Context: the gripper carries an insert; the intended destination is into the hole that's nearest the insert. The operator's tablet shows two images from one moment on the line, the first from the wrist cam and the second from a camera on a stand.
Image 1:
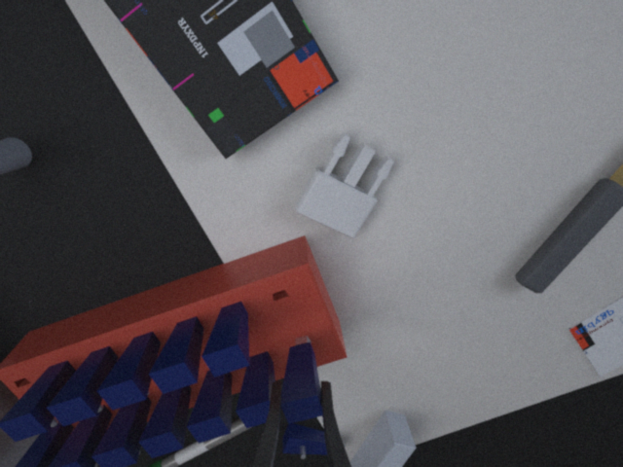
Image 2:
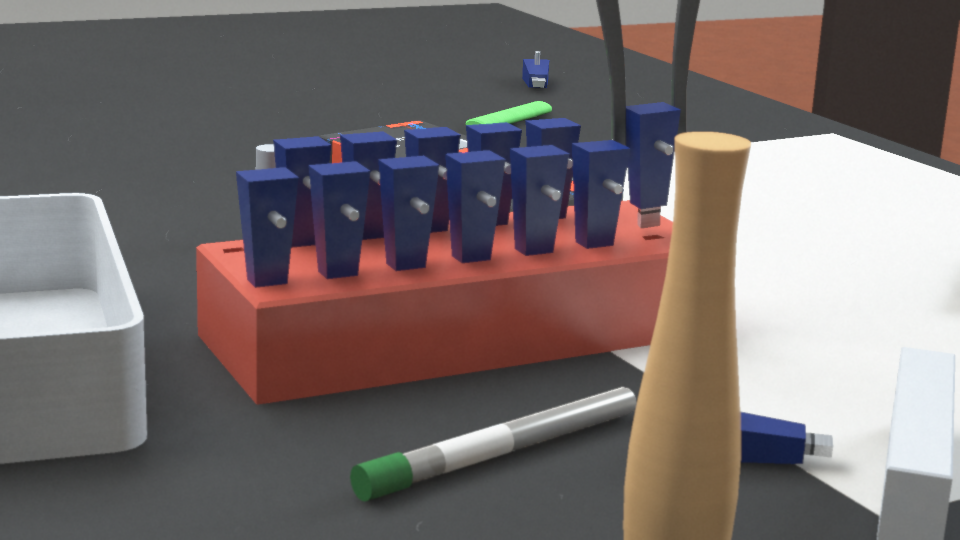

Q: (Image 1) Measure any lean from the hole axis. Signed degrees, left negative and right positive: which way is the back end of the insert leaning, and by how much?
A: -3°

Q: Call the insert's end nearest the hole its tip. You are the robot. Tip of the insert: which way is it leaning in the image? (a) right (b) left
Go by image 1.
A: a

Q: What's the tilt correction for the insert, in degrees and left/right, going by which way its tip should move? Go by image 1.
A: 3° left

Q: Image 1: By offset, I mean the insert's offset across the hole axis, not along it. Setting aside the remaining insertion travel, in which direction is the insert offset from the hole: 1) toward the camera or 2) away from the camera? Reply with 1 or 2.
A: 1

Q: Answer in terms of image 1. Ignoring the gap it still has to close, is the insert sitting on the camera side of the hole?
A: Yes
